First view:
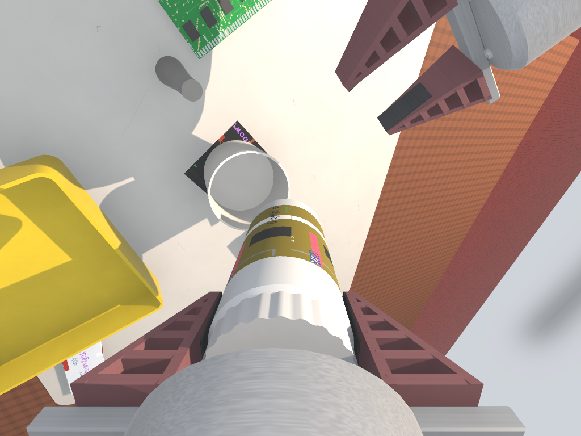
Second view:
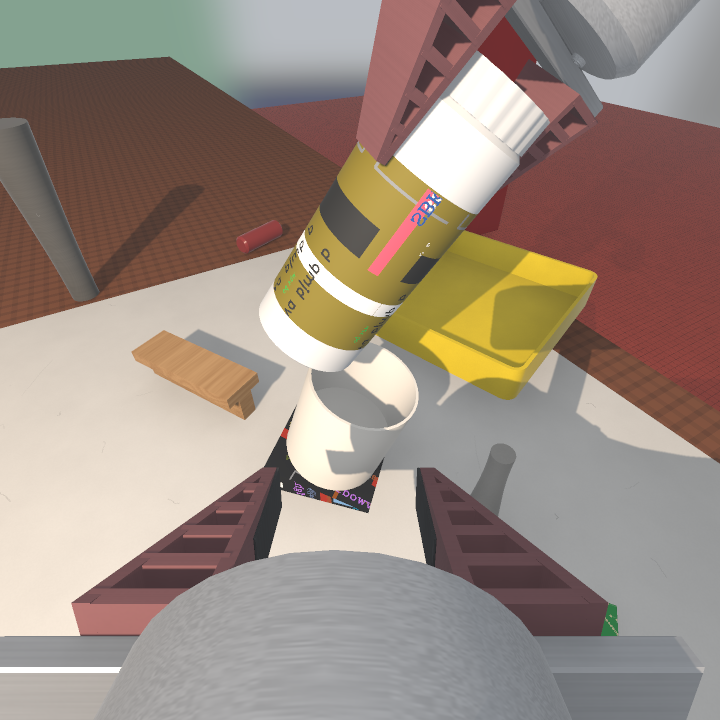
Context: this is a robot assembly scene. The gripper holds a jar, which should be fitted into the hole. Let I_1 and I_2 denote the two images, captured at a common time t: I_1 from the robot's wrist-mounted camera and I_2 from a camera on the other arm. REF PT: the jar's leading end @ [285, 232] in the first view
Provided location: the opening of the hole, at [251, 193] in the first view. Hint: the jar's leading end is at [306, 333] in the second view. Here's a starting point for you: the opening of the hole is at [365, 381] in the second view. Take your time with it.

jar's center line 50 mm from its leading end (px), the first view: [284, 267]
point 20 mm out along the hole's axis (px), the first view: [257, 202]
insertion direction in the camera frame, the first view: [-0.31, -0.35, 0.88]
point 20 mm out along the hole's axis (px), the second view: [378, 353]
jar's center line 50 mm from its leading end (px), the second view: [367, 249]
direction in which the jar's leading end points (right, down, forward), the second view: [-0.56, 0.65, 0.52]
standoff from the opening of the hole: 11.5 mm
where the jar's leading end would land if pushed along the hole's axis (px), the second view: [301, 349]
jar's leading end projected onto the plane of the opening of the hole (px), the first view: [281, 226]
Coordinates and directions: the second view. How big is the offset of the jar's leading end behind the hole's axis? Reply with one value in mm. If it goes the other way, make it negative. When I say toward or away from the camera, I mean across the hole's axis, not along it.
4.6
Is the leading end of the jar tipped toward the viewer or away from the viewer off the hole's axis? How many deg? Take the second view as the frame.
toward, 11°
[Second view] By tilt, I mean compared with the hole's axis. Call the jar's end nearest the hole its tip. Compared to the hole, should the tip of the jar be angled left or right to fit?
Right.
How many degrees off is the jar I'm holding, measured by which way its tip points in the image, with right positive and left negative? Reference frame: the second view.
-15°
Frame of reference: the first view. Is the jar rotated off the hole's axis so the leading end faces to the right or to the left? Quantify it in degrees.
right, 18°
